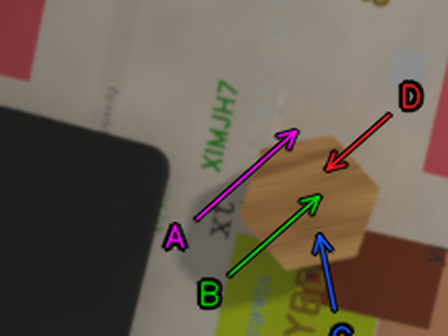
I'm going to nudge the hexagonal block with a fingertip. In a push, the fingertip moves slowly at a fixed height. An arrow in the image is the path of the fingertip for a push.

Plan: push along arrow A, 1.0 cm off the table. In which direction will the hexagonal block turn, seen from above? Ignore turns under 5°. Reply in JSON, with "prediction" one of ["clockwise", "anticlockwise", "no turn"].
{"prediction": "clockwise"}
